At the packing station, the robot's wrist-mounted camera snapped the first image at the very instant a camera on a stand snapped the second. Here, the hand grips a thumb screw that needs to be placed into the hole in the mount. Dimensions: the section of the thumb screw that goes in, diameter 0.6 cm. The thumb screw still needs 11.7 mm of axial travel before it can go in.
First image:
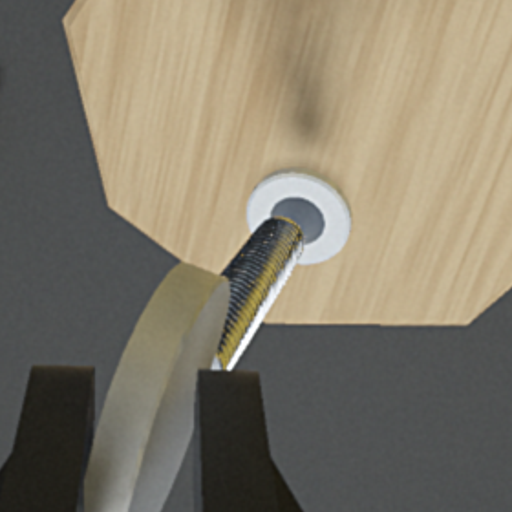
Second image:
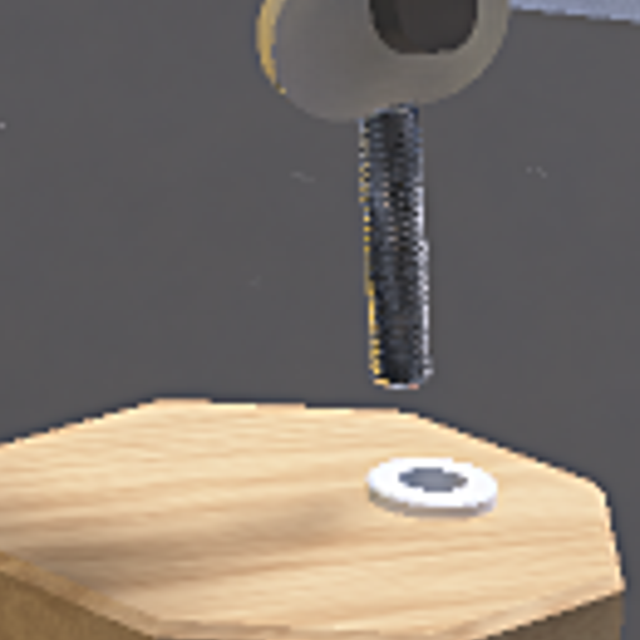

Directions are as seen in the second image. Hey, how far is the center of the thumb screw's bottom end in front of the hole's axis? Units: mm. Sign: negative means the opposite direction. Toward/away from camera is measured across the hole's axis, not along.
+2.7
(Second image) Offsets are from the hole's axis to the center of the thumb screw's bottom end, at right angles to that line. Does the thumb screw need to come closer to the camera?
No.
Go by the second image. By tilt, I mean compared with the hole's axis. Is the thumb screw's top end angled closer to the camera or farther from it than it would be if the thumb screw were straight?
It's angled closer to the camera.
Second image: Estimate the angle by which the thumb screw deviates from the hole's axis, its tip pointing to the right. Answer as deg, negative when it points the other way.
+5
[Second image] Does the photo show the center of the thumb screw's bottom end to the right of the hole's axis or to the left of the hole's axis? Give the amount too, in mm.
Left, 3.6 mm
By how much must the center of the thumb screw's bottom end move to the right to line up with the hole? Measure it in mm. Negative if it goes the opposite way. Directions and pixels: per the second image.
+3.6
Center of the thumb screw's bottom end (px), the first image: (280,239)
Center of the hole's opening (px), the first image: (297,221)
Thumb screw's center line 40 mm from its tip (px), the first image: (148,426)
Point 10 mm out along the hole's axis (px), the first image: (281,265)
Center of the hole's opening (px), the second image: (432,479)
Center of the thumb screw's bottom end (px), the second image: (401,375)
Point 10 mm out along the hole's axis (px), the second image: (437,384)
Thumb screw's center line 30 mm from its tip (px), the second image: (387,101)
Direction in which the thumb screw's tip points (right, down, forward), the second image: [0.08, 0.94, 0.34]
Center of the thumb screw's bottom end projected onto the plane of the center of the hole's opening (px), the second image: (395,486)
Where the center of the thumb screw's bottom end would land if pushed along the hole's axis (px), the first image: (299,189)
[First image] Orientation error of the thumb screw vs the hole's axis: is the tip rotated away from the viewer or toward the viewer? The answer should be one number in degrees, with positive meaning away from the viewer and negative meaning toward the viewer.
+8
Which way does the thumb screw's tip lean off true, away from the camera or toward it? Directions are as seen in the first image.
Away
